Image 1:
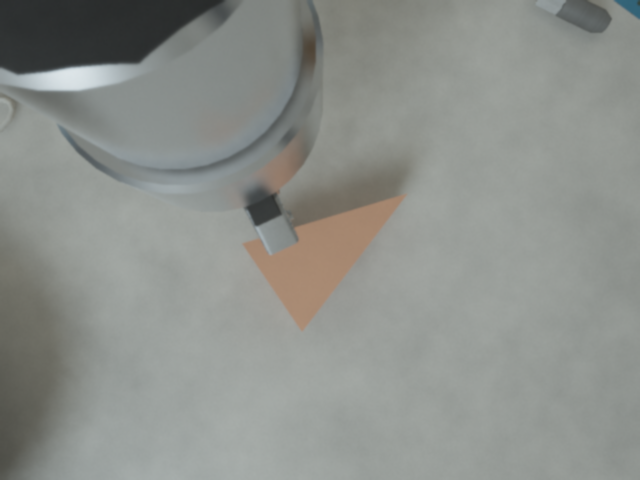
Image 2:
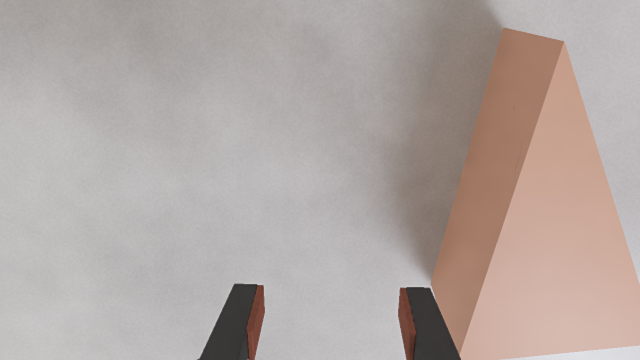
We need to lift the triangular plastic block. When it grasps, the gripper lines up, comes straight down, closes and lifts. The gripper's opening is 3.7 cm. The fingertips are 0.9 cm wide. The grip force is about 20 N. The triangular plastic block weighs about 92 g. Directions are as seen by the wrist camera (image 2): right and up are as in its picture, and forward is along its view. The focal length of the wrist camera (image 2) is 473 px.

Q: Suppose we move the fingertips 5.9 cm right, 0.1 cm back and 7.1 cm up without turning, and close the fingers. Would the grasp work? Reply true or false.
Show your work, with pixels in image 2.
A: Open fingertips: (478, 38) and (615, 39)
Their height above the table: 1.5 cm
Way in: clear.
The fingers overlap it by 2.6 cm from their tips.
Width at the pads: 0.3 cm
Once gripped, the pads press on it about 20° from head-on.
Weight: about 92 g
Center of mass: (528, 231), 5.5 cm horizontally from the middle of where it's gripped
The pads can hold that.
Answer: true

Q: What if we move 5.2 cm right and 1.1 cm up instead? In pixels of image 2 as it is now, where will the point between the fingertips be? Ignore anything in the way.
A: (521, 261)

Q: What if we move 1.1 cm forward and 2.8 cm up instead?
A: (330, 196)
